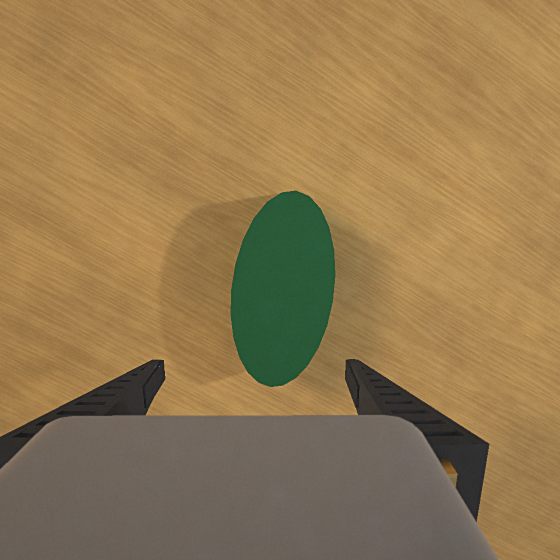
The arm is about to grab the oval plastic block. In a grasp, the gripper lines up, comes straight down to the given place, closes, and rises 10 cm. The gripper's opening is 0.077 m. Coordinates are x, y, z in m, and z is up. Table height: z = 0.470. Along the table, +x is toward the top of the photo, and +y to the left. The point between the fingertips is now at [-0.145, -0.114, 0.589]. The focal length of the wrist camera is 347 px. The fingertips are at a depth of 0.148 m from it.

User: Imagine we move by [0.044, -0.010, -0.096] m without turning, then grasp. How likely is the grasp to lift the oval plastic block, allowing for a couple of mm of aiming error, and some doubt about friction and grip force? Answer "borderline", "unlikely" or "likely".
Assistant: likely
